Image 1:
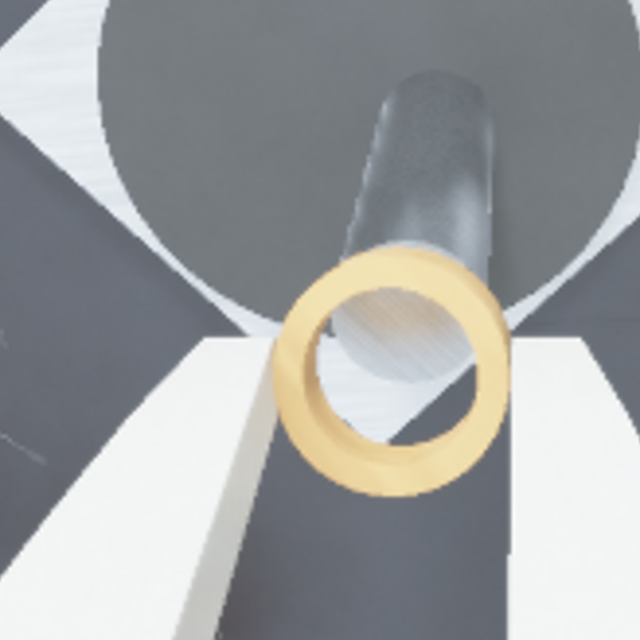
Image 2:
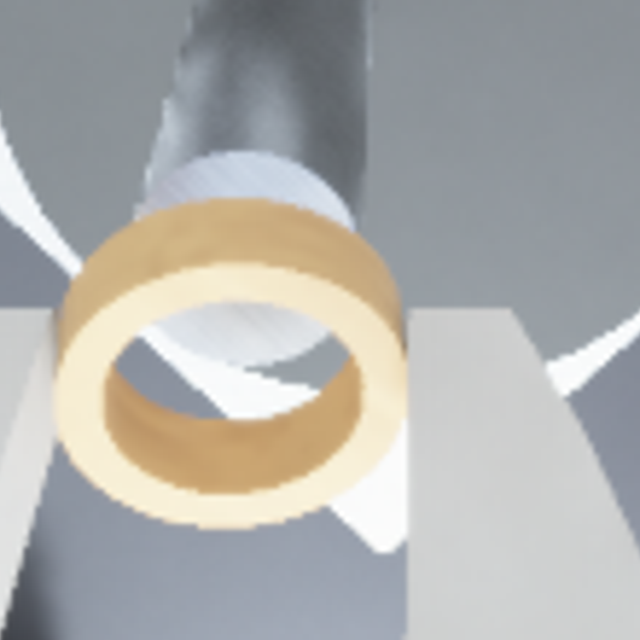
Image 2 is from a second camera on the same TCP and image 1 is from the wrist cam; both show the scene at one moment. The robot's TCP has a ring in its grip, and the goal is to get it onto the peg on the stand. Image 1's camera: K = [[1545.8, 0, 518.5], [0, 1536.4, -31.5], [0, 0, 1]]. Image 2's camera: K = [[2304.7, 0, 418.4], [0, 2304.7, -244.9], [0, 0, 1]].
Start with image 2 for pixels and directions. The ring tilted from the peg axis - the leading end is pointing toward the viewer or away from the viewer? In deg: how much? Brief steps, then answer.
If it were straight, the ring would be seen about 28° from end-on
It's seen about 43° from end-on
Its back end leans 43 - 28 = 15° away from the viewer, so its leading end points toward the viewer
Final answer: 15° toward
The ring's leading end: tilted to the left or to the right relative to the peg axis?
Left
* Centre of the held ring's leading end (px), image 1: [401, 360]
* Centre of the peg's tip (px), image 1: [408, 312]
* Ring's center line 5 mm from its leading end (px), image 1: [393, 371]
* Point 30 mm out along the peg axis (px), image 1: [385, 462]
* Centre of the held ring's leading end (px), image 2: [232, 327]
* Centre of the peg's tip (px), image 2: [243, 259]
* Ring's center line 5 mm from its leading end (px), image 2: [233, 379]
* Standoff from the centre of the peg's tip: 10.6 mm
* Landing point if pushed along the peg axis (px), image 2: [243, 258]
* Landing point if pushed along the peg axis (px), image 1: [408, 314]
